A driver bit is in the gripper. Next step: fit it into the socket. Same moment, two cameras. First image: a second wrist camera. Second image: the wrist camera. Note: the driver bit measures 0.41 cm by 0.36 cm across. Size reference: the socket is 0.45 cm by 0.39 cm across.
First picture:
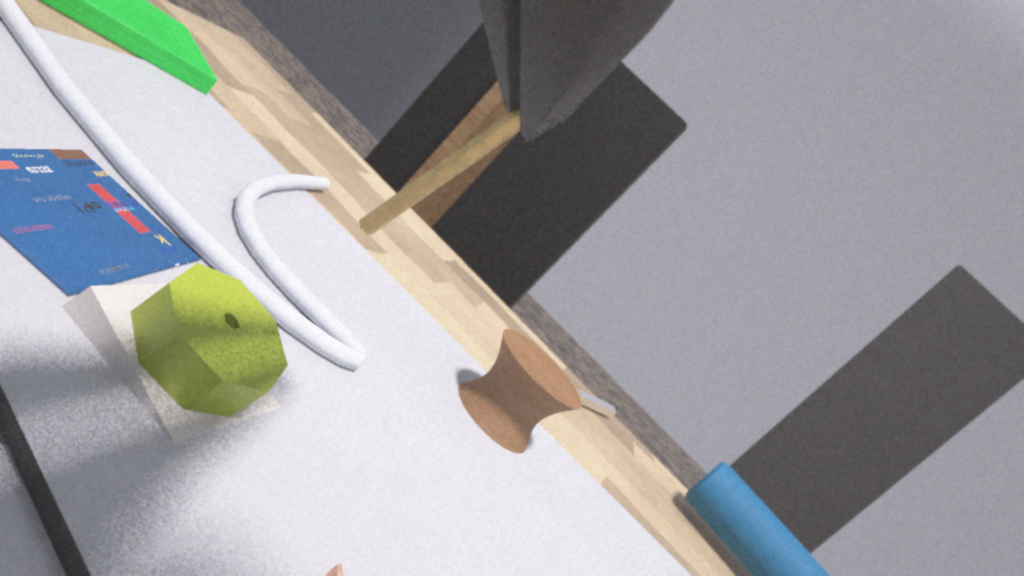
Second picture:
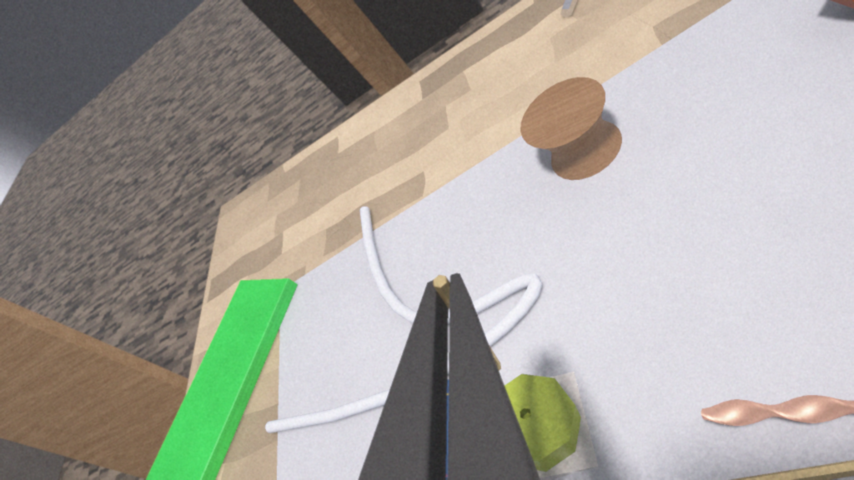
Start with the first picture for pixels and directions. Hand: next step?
It's lined up and straight, so slide it straight in.
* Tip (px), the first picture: (364, 228)
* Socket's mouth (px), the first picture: (232, 320)
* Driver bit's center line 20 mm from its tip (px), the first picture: (439, 175)
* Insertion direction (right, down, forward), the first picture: [-0.82, 0.53, 0.23]
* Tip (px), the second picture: (495, 367)
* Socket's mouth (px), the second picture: (525, 413)
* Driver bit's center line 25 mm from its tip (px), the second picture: (471, 329)
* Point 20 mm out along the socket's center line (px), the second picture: (510, 391)
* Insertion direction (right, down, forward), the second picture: [0.37, 0.59, 0.72]
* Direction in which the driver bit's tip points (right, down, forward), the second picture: [0.37, 0.59, 0.72]
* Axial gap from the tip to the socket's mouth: 38 mm
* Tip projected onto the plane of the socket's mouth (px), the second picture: (525, 413)
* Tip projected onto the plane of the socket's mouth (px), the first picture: (232, 321)
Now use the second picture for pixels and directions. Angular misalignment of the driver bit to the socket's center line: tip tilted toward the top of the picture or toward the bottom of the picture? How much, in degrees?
0°
